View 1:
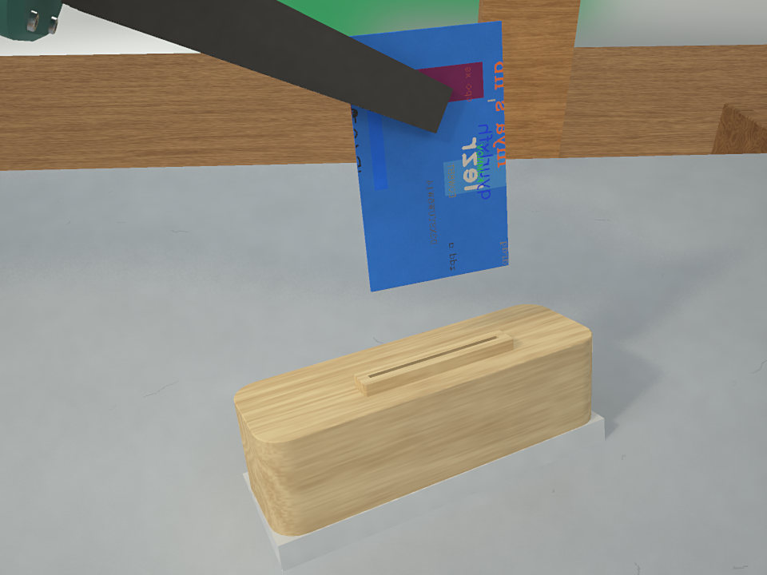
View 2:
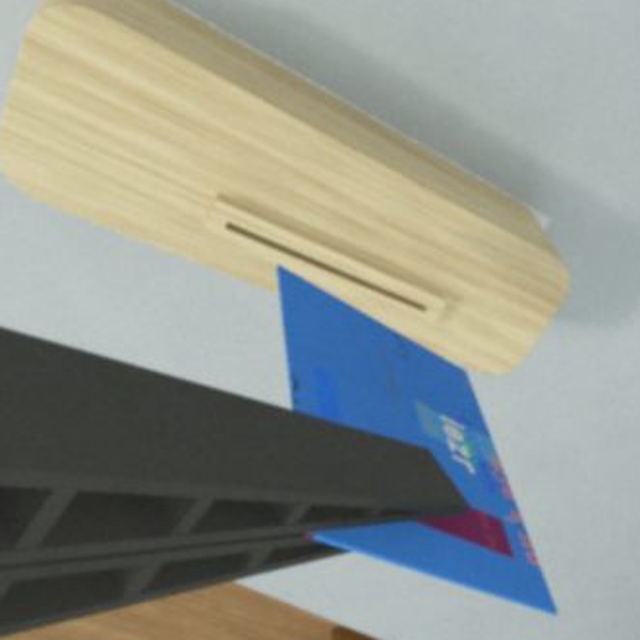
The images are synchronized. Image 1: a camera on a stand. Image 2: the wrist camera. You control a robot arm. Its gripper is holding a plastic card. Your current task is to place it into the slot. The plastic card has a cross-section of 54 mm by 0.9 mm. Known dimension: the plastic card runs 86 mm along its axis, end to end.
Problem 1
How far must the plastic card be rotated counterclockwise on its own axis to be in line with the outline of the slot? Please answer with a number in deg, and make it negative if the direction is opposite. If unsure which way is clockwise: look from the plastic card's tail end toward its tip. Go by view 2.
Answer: 9
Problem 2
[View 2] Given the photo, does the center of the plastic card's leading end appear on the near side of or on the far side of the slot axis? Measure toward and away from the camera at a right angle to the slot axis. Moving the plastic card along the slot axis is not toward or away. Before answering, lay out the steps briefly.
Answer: View 2: tip at [380, 323], slot at [335, 271]
View 1: tip at [441, 278], slot at [436, 355]
Let g be the gap along the axis, d the offset away from view 2's camera, and s the offset to the right in view 2
s ≈ 7.9 mm
In view 2 it looks 13.5 mm out along the axis: 0.47 g + 0.88 d - 0.03 s = 13.5
In view 1 it looks 28.2 mm out along the axis: 0.89 g - 0.2 d + 0.41 s = 28.2
Solving: g = 28.2 mm, d = 0.6 mm
=> far side
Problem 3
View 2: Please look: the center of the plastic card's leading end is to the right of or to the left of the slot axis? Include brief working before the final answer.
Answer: Tip at [380, 323], slot at [335, 271]
Gap along the axis ≈ 28.2 mm
Pushed straight in, it lands at [365, 269]
Its miss has a component of 30.3 px right
Scale that way ≈ 3.84 px/mm
Offset = 30.3 / 3.84 = 7.9 mm
=> right
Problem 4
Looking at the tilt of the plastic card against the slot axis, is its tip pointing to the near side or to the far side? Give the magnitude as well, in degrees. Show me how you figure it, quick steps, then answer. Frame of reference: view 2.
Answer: If it were straight, the plastic card would be seen about 32° from end-on
It's seen about 32° from end-on
Its tail end leans 32 - 32 = 0°
=> 0 deg
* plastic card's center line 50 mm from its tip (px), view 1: [432, 141]
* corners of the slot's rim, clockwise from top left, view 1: [368, 375], [495, 336], [498, 337], [370, 377]
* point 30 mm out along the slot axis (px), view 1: [430, 280]
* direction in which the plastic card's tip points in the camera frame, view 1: [0.09, 0.93, 0.36]
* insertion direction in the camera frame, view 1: [0.09, 0.93, 0.36]
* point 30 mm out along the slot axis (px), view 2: [347, 330]
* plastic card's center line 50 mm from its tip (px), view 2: [414, 450]
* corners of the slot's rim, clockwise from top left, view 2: [229, 221], [427, 307], [424, 312], [225, 228]
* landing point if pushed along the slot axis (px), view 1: [445, 347]
